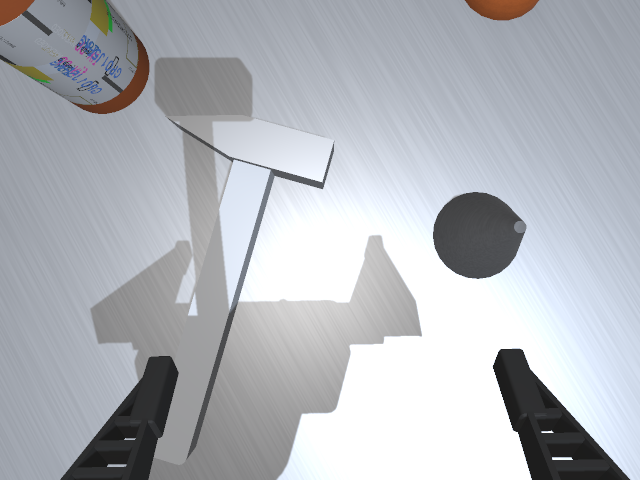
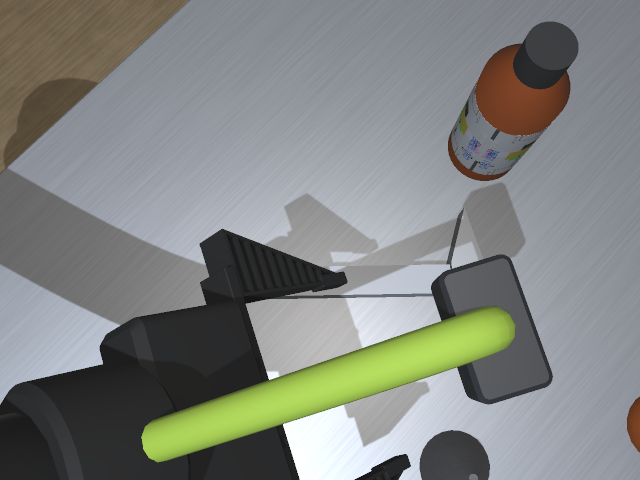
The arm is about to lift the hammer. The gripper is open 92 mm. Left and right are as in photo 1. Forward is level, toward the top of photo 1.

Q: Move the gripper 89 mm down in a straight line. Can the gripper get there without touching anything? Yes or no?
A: Yes
